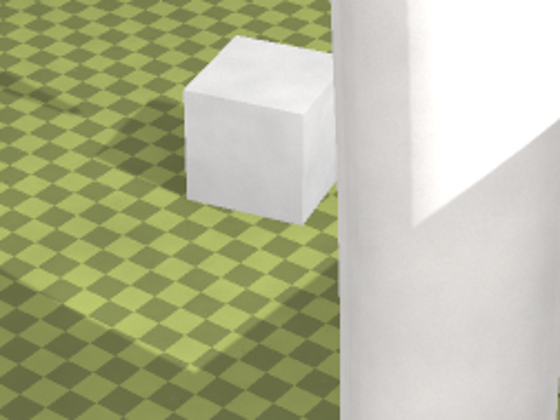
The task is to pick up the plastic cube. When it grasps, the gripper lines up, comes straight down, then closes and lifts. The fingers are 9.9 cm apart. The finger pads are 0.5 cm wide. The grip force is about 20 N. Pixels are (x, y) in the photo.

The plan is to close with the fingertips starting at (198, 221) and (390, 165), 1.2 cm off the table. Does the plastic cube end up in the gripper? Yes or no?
No
